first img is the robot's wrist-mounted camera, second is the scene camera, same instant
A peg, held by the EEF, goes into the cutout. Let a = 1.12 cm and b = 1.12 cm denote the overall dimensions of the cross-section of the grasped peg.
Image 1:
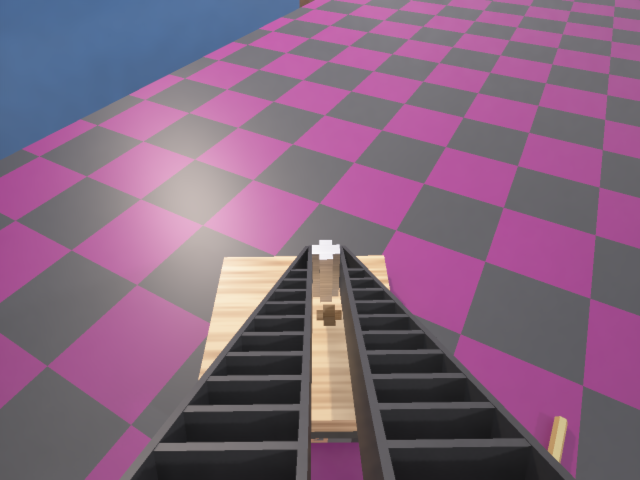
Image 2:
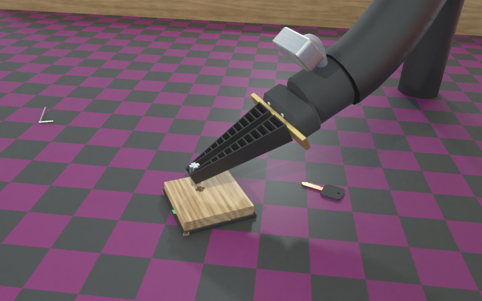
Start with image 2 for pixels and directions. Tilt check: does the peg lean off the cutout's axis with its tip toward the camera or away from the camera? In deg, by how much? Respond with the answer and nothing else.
1° away
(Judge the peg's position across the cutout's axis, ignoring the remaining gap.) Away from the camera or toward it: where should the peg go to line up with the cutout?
Away from it
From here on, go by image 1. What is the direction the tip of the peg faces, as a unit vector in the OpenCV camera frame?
[0.01, 0.74, 0.68]
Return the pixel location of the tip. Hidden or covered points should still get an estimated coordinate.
(325, 292)
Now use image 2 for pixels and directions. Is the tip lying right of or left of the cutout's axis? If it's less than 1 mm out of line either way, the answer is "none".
Left
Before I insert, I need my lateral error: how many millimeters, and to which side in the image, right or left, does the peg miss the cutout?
5.0 mm, left
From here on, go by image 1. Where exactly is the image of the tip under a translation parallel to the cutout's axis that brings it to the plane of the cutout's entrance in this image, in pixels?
(325, 304)
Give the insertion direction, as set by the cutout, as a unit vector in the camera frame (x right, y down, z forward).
[0.00, 0.71, 0.71]
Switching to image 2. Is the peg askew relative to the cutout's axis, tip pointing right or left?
Right
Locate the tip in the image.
(195, 184)
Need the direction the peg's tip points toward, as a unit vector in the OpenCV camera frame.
[0.01, 0.86, 0.52]
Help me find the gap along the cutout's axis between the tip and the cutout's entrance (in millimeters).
9.5
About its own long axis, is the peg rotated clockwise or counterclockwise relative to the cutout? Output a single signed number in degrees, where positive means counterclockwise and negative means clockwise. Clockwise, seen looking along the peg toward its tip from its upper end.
0
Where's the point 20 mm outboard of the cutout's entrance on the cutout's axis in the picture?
(199, 175)
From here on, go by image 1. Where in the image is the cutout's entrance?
(329, 315)
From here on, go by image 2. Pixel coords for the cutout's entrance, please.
(200, 188)
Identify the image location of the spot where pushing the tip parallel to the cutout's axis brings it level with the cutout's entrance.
(196, 190)
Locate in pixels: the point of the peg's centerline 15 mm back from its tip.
(195, 173)
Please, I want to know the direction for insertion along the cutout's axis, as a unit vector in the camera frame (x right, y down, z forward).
[-0.03, 0.87, 0.50]
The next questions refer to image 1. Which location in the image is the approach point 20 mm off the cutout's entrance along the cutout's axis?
(330, 287)
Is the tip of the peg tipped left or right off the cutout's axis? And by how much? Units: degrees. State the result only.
0°
